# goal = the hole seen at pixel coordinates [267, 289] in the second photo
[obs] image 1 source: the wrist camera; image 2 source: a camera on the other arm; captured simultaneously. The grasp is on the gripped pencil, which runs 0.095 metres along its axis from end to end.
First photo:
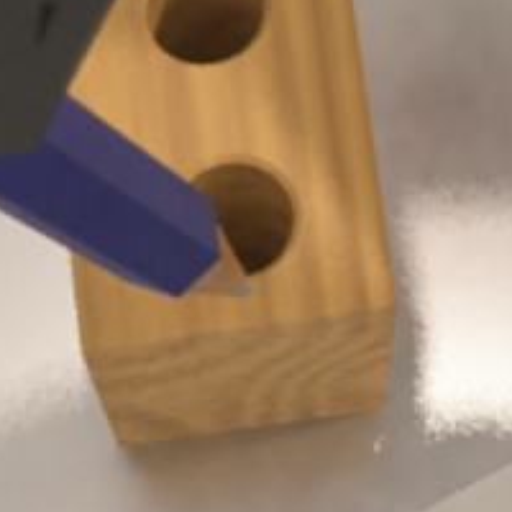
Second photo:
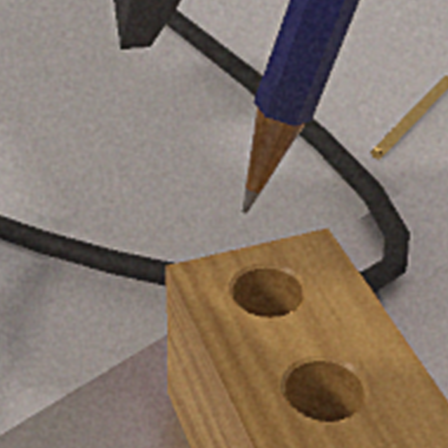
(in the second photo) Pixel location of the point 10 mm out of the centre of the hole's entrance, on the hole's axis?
[271, 250]
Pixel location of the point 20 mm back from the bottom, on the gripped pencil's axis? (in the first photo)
[175, 245]
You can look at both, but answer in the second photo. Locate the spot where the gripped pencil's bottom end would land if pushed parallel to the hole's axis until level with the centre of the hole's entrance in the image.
[242, 249]
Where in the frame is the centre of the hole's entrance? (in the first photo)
[232, 218]
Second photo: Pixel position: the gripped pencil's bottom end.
[244, 211]
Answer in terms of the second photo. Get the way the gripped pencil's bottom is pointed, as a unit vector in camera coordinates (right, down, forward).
[-0.21, 0.78, 0.59]
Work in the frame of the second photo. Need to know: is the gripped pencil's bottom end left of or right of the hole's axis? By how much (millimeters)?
5.5 mm left
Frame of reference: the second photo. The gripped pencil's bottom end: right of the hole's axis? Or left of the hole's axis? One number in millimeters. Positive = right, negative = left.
-5.5
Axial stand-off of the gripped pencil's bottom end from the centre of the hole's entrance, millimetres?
9.8 mm
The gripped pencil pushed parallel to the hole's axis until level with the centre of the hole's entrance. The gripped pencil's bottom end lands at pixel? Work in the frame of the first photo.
[250, 322]
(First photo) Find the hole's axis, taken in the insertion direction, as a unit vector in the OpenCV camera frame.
[0.15, 0.16, 0.98]
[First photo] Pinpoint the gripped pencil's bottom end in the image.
[247, 291]
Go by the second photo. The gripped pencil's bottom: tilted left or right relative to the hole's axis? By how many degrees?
15° left
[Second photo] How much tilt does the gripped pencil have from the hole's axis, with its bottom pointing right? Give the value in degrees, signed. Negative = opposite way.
-15
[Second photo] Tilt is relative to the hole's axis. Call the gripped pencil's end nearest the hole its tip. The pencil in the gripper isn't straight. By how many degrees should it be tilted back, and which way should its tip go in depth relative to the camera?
11°, tip away from the camera
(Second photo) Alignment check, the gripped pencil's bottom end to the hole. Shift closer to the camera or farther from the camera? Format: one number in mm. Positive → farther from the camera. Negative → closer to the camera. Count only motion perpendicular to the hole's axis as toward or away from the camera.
-10.7
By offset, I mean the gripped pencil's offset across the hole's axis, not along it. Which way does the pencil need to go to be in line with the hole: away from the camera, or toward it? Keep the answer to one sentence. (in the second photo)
It needs to go toward the camera.
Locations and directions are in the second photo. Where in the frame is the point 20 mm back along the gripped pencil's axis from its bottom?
[279, 118]
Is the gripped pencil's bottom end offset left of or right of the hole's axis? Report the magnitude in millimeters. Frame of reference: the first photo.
0.7 mm right
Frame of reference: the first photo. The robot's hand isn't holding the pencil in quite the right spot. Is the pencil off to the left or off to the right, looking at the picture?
It's off to the right.
